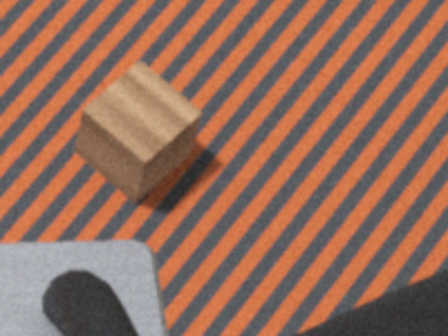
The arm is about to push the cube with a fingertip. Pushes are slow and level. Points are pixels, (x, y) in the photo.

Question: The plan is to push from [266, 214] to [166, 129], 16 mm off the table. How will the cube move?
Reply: It slides, and turns counterclockwise by about 25° (seen from above).
